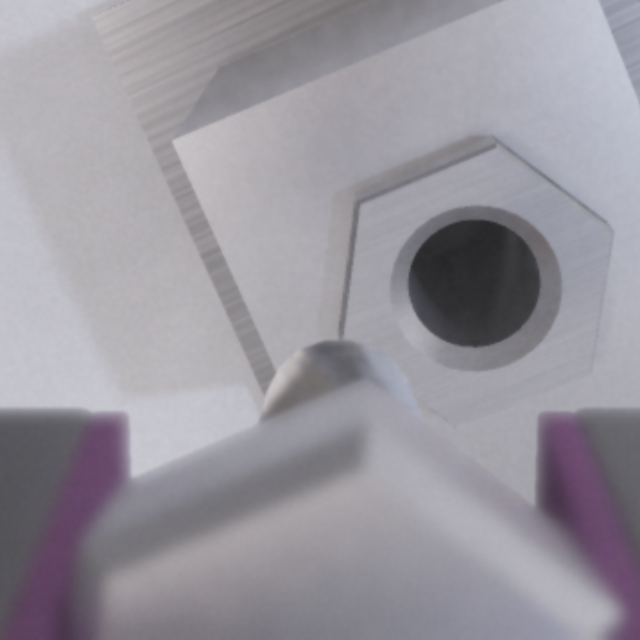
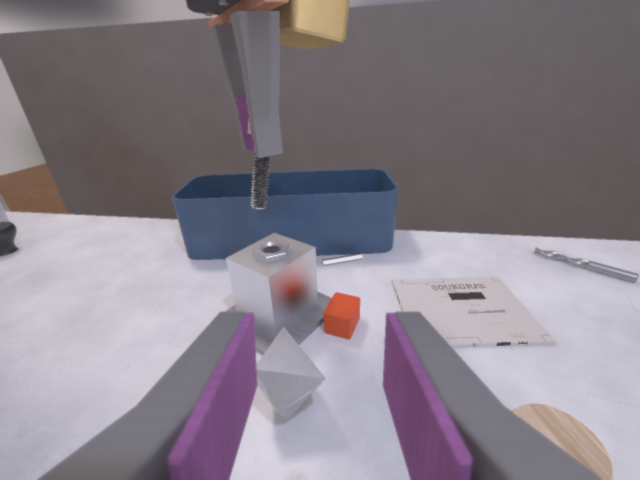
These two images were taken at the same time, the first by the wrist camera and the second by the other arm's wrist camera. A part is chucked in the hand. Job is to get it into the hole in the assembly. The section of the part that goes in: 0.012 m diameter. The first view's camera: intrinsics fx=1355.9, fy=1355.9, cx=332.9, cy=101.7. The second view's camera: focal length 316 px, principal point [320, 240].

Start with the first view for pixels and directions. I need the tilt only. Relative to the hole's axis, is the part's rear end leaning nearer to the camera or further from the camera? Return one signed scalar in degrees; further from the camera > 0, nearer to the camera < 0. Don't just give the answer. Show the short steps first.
Leading end at [340, 413]
30 mm back along its center line: [337, 512]
If it were straight, that would be at [342, 617]
The difference has a component of 99.2 px nearer to the camera
At about 16.63 px/mm, that's 99.2 / 16.63 = 6.0 mm
Its rear end leans asin(6.0 / 30) = 12° that way, so its leading end points further from the camera
Answer: -12
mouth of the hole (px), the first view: [476, 289]
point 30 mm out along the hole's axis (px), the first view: [515, 404]
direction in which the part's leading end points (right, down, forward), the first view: [0.01, 0.04, 1.00]
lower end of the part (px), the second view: [258, 206]
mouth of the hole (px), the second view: [271, 247]
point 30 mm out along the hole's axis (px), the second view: [266, 210]
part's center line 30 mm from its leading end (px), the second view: [261, 165]
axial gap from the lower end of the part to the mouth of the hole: 28.3 mm
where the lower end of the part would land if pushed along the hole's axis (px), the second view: [263, 240]
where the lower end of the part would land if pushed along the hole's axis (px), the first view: [339, 303]
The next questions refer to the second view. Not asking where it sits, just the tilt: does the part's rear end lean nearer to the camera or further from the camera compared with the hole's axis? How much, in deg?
further, 4°
